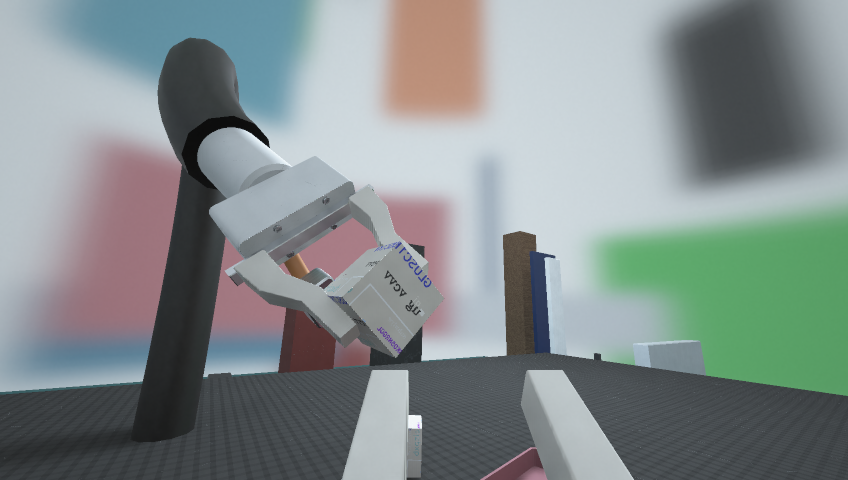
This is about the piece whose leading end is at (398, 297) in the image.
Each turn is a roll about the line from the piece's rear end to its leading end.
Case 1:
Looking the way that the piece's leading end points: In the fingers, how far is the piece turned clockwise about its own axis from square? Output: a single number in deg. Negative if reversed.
5

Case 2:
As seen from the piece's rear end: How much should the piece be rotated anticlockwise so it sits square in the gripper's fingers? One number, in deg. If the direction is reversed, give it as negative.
5
